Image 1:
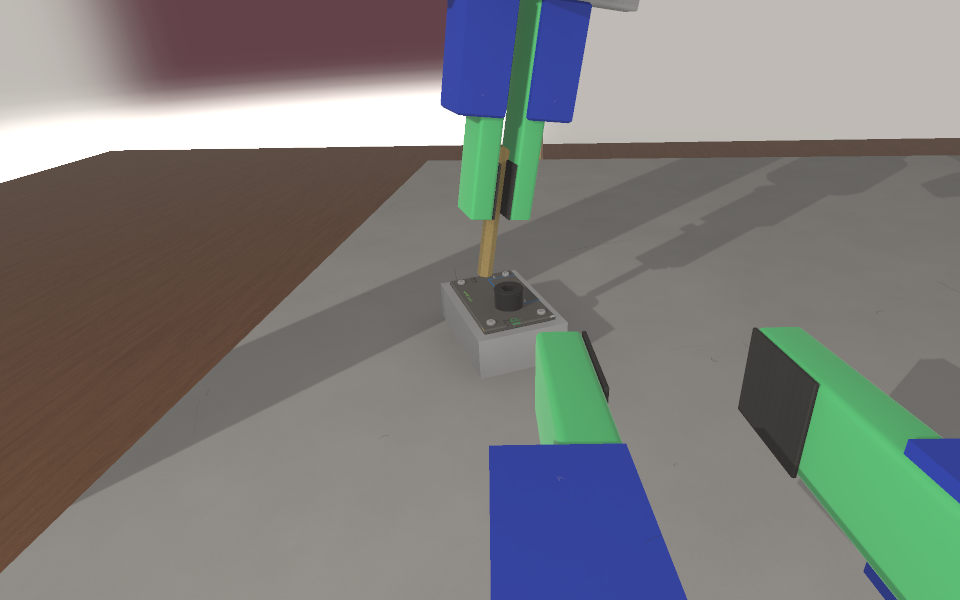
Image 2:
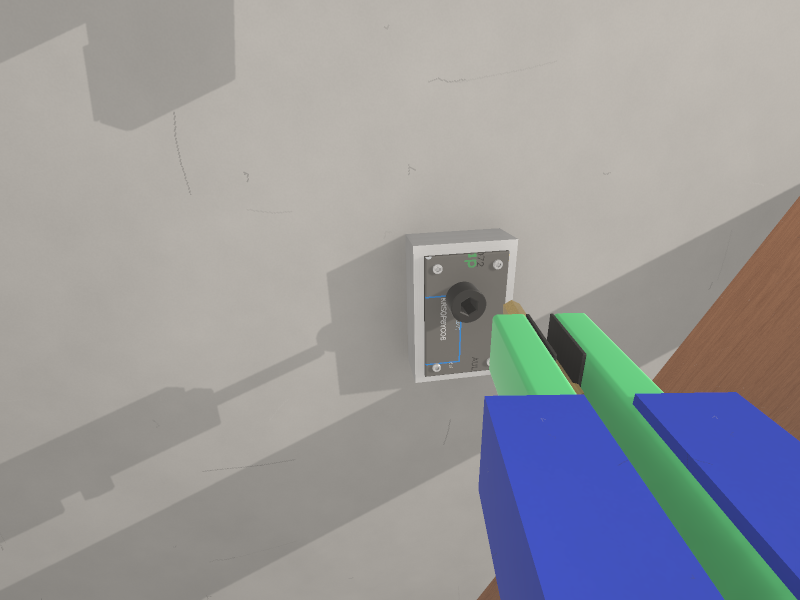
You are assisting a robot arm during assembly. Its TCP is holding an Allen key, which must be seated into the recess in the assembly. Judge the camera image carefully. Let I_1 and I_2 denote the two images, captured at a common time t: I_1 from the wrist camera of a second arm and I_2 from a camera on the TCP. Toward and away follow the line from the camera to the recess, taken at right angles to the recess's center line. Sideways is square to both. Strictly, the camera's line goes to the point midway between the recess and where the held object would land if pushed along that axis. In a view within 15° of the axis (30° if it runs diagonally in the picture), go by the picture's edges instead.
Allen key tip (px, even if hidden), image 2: [510, 307]
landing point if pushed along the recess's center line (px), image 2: [500, 297]
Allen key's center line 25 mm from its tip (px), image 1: [490, 227]
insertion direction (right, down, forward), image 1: [0.05, 0.88, 0.47]
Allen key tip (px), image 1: [484, 275]
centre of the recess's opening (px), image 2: [469, 306]
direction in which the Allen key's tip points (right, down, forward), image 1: [-0.10, 0.89, 0.43]
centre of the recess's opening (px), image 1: [508, 287]
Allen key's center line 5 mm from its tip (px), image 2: [514, 313]
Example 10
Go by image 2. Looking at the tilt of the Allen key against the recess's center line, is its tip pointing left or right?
right
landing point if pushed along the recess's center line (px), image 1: [485, 295]
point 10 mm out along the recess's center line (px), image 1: [508, 270]
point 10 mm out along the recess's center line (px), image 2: [476, 316]
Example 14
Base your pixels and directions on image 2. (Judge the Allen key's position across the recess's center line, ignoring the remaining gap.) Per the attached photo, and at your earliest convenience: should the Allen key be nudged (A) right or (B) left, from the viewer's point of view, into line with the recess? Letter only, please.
B
